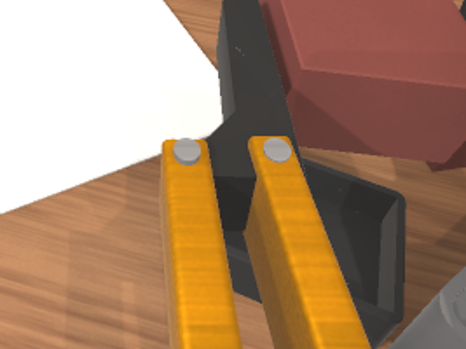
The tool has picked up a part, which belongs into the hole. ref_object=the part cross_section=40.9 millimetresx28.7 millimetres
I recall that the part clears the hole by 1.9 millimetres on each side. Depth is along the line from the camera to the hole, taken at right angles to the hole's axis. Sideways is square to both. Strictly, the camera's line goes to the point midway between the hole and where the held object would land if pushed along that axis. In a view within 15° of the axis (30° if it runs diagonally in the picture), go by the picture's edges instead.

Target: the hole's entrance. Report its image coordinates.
[306, 216]
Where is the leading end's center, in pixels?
[333, 100]
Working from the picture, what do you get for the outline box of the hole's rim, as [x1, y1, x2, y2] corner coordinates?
[209, 139, 397, 313]
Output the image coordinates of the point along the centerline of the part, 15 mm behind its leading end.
[360, 58]
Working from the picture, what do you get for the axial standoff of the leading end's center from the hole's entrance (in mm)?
41.7
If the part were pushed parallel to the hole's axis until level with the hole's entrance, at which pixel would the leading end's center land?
[290, 193]
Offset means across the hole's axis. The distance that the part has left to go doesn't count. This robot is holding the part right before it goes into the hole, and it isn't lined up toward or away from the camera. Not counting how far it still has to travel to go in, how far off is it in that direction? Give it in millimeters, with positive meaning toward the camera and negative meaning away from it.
-3.9 mm
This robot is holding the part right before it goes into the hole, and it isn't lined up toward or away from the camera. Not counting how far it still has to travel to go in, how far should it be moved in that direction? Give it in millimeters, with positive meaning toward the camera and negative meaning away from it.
+3.9 mm
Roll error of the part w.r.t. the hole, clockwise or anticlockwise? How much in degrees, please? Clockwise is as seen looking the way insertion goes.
21 deg anticlockwise
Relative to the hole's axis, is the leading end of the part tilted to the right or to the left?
Left
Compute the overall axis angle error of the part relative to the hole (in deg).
6
